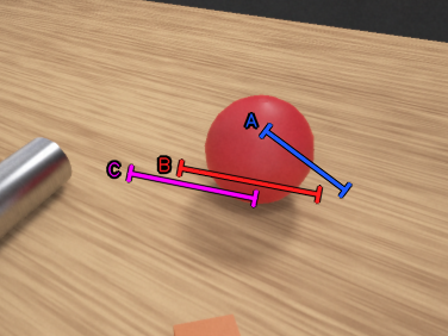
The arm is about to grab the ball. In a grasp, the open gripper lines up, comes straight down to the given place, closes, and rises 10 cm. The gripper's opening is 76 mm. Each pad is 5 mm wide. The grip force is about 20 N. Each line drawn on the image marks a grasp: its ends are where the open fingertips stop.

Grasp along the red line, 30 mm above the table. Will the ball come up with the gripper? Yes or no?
No
